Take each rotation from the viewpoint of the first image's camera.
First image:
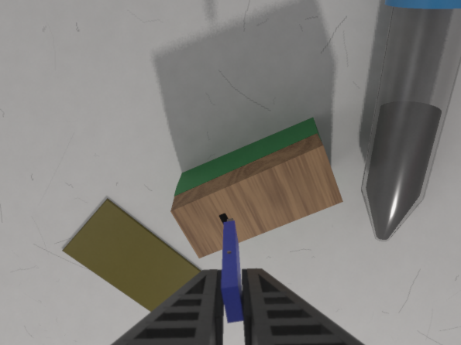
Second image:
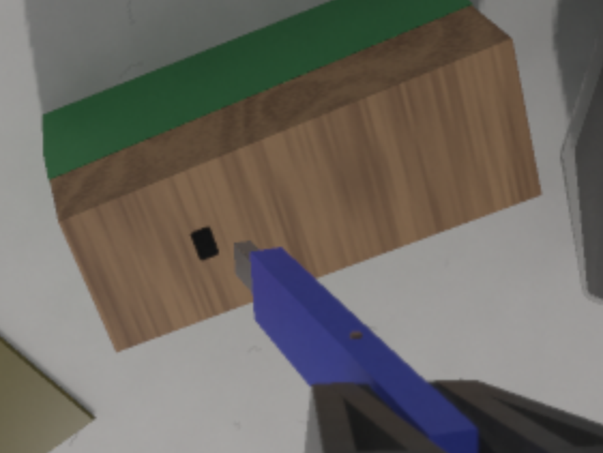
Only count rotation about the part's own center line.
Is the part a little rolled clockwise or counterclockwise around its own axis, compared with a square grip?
Counterclockwise
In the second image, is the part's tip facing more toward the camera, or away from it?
Away
